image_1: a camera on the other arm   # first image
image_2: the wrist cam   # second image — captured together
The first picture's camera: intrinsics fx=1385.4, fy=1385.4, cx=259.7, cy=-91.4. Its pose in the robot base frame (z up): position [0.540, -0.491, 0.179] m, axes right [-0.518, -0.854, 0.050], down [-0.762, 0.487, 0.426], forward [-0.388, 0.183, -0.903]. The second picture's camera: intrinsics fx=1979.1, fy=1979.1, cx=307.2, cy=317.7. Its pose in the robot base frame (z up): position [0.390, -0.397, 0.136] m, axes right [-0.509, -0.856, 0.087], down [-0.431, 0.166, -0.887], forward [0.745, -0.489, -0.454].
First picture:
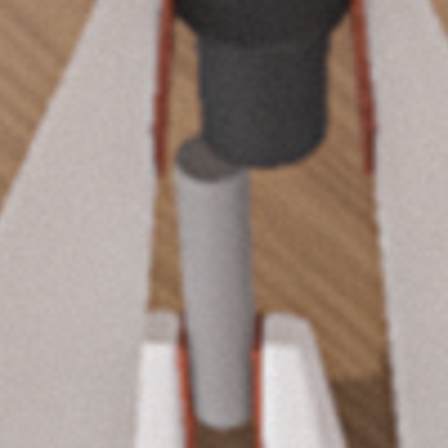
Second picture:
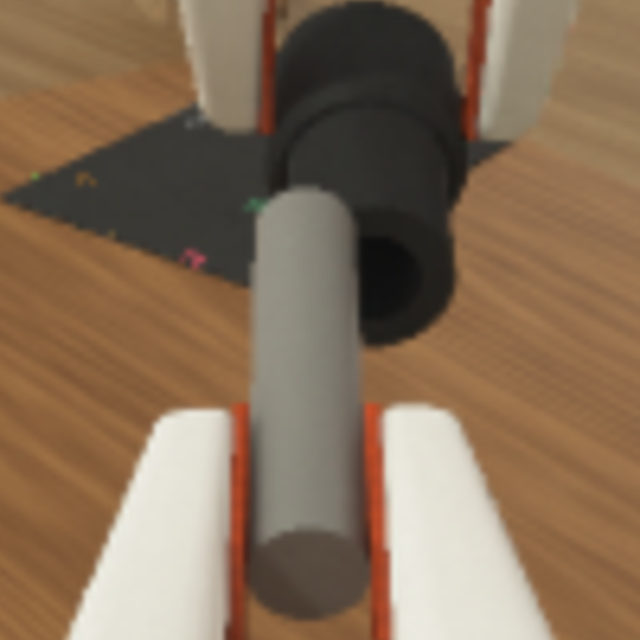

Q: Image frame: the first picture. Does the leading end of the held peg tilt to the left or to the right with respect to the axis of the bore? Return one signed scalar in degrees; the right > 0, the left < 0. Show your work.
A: Leading end at (211, 156)
30 mm back along its center line: (225, 393)
If it were straight, that would be at (221, 392)
The difference has a component of 3.6 px to the right
At about 10.77 px/mm, that's 3.6 / 10.77 = 0.3 mm
Its tail end leans asin(0.3 / 30) = 1° that way, so its leading end points to the left
=> -1

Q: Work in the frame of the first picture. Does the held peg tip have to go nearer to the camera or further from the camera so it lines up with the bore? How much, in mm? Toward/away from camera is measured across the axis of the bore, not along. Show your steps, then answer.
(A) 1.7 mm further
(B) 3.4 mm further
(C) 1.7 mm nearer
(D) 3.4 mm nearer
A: The first picture: leading end at (211, 156), bore at (264, 124)
The second picture: leading end at (305, 230), bore at (370, 279)
Let g be the gap along the axis, d the offset away from the first picture's camera, and s the offset to the right in the first picture
s ≈ -4.3 mm
In the first picture it looks 2.5 mm out along the axis: 0.74 g - 0.68 d - 0.02 s = 2.5
In the second picture it looks -3.1 mm out along the axis: 0.57 g + 0.82 d + 0.1 s = -3.1
Solving: g = 0.2 mm, d = -3.4 mm
=> B
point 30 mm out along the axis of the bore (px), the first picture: (266, 359)
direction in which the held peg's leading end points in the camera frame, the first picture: [-0.02, -0.83, -0.55]
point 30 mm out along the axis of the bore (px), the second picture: (383, 617)
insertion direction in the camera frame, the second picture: [0.00, -0.58, 0.81]
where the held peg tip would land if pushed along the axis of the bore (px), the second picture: (305, 229)
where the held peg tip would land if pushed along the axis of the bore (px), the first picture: (211, 154)

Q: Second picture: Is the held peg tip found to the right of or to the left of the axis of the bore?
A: left

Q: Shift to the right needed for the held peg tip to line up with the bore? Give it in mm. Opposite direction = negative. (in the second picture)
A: 4.0
